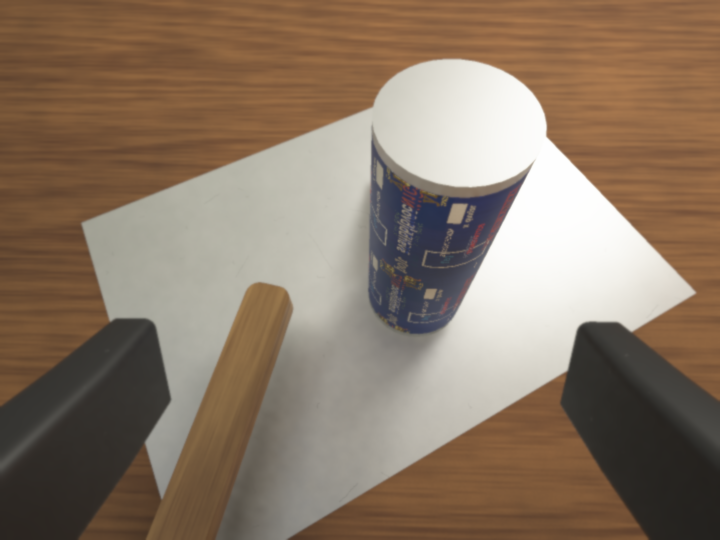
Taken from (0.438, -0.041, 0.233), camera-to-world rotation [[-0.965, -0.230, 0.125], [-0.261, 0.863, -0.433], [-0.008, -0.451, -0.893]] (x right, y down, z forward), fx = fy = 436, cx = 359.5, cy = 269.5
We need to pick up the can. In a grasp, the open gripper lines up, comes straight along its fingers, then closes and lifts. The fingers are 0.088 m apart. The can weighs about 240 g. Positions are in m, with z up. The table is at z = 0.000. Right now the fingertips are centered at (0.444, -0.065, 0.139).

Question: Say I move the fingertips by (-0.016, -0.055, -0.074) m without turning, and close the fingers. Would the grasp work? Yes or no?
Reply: No

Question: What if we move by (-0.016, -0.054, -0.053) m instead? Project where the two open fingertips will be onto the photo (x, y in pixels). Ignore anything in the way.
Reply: (325, 274) and (560, 275)

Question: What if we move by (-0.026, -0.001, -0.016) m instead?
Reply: (288, 406) and (651, 409)

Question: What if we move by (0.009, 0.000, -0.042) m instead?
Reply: (193, 391) and (479, 394)

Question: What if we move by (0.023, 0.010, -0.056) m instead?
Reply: (157, 418) and (423, 421)

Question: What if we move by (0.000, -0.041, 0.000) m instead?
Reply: (236, 212) and (576, 213)

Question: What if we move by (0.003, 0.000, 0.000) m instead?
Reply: (153, 360) and (555, 364)

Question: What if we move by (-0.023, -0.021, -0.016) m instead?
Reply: (302, 325) and (634, 328)

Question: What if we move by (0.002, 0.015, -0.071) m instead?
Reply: (221, 455) and (473, 458)
